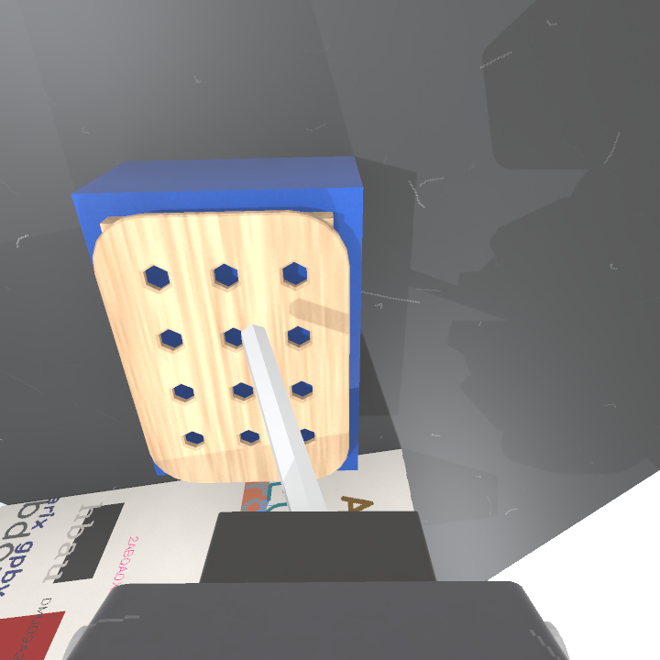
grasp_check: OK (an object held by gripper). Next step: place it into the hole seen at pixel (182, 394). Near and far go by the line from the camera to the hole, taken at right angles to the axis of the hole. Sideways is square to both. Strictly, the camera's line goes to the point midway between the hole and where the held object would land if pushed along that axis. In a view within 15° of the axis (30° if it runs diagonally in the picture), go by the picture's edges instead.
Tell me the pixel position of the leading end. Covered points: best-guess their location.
[252, 333]
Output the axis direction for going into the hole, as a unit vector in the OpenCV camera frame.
[-0.02, -0.52, 0.85]
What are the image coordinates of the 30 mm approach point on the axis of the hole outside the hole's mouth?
[146, 488]
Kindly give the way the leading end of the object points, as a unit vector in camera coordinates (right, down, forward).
[-0.31, -0.62, 0.72]
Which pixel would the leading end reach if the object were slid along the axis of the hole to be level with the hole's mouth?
[261, 299]
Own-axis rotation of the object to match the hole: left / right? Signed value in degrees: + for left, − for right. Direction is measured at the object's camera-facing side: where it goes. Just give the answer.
2
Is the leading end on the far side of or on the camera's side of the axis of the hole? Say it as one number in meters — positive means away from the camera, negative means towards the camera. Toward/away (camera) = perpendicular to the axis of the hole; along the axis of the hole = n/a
-0.0341
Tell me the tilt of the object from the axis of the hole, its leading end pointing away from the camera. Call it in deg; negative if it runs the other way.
-2
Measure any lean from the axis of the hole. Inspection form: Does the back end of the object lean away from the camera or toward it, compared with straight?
The back end leans 2° away from the camera.
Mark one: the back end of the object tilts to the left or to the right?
right
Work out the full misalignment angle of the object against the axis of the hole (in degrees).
20
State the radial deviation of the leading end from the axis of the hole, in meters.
0.0357
